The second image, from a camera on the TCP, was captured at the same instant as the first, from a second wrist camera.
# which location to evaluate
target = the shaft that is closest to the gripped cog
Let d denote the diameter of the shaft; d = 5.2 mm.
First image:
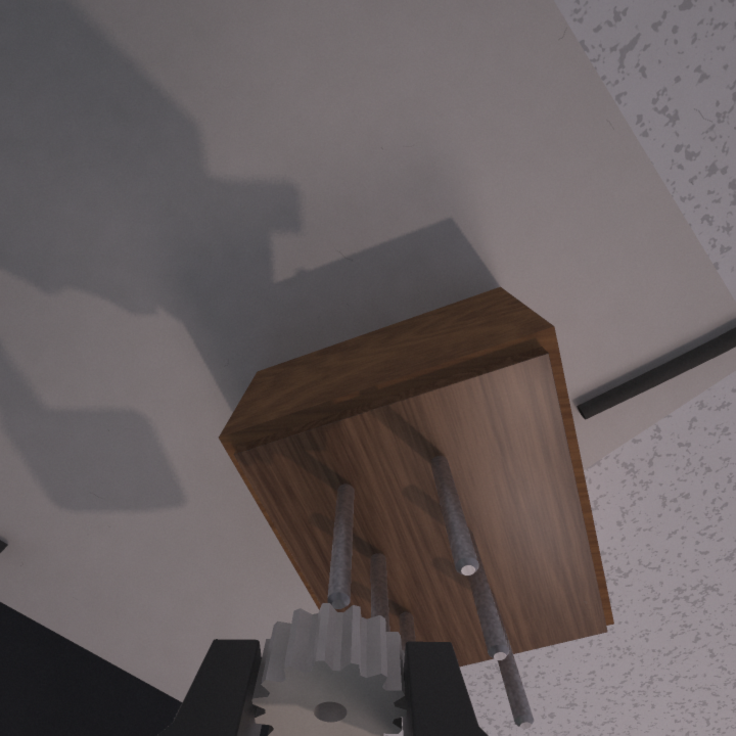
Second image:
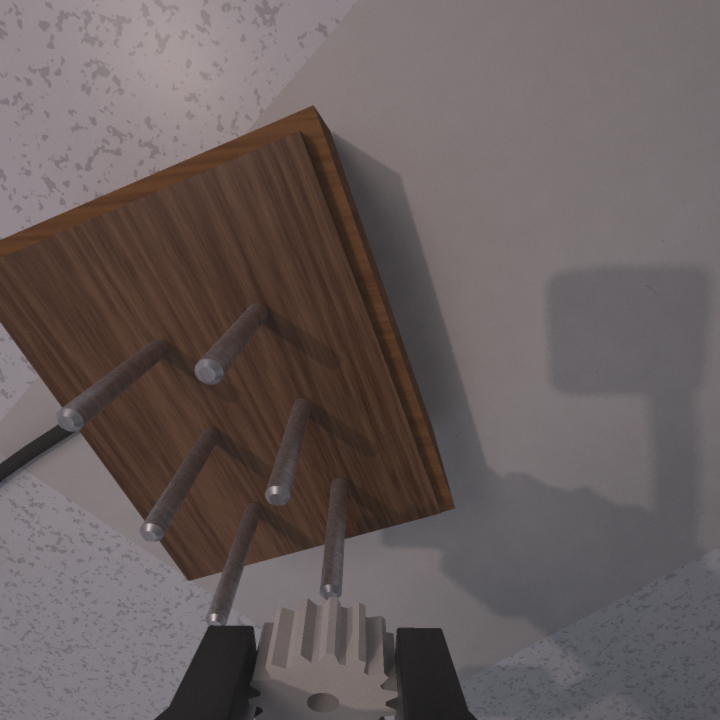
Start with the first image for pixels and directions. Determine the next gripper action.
It's lined up and straight, so slide it straight on.

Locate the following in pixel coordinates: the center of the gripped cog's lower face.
(334, 652)

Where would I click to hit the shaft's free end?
(338, 604)

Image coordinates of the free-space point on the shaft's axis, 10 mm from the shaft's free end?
(335, 648)

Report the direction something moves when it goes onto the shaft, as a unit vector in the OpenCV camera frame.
[-0.01, -0.39, 0.92]

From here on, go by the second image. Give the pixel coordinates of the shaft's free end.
(330, 596)

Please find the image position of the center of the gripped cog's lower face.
(327, 643)

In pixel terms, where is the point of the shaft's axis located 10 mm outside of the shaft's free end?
(326, 639)

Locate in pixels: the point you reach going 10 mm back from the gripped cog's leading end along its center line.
(323, 697)

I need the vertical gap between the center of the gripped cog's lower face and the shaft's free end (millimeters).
10.8

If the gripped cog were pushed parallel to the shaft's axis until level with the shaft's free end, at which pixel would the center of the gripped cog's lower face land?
(331, 596)

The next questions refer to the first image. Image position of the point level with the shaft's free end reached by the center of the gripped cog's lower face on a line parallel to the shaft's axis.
(337, 604)

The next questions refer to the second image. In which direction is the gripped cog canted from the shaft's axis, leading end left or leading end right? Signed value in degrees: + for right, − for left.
0
